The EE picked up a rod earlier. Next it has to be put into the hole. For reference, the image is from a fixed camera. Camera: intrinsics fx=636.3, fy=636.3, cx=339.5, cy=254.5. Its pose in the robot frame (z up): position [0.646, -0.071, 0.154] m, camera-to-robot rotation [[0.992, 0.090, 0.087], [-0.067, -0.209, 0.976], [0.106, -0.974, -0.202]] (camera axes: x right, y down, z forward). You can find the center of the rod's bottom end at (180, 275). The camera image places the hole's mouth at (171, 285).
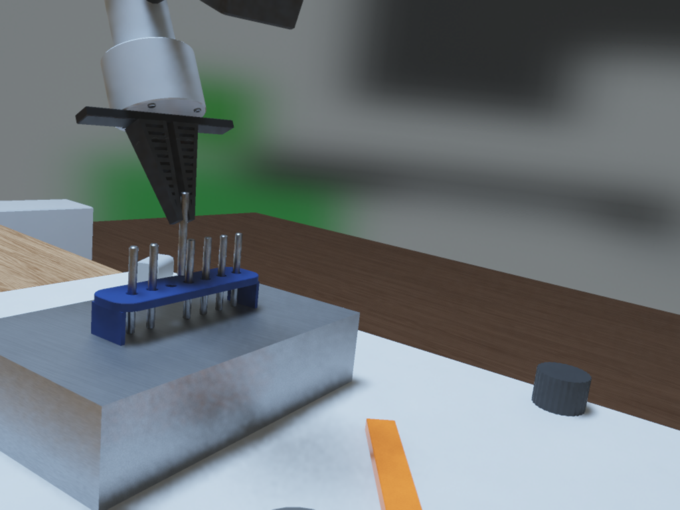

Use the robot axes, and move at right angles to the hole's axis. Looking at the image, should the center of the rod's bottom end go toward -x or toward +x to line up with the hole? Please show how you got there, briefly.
Move to the right ≈ -5.9 mm, along [0.99, 0.17, 0.00]
Move further from the camera ≈ -3.5 mm, along [-0.17, 0.99, 0.00]
x: -5.9 × 0.99 + -3.5 × -0.17 = -5.2 mm
Answer: -x
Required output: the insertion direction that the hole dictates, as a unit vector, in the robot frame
[0.00, 0.00, -1.00]
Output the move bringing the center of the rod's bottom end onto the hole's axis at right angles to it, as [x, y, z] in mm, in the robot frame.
[-5.3, -4.4, 0.0]
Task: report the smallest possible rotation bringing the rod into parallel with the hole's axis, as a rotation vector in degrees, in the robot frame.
[0, 0, 0]
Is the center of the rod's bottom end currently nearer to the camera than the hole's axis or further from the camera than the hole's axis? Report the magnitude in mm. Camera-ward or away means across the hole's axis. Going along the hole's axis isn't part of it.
Can't tell exactly from this view: somewhere between 6.0 mm nearer and 5.0 mm further. I'd look again from closer, or from another side.
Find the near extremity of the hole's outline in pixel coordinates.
(170, 286)
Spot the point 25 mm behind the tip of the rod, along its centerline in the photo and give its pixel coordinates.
(182, 238)
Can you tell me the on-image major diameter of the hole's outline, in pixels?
10
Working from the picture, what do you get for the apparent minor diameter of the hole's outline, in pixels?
3
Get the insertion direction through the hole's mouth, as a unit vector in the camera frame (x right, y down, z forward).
[-0.11, 0.97, 0.20]
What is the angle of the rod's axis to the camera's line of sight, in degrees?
75
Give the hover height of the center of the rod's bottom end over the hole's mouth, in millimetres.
6.1
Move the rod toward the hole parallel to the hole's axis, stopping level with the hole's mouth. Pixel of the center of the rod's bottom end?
(180, 284)
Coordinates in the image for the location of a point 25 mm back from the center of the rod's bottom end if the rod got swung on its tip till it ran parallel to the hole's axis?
(183, 238)
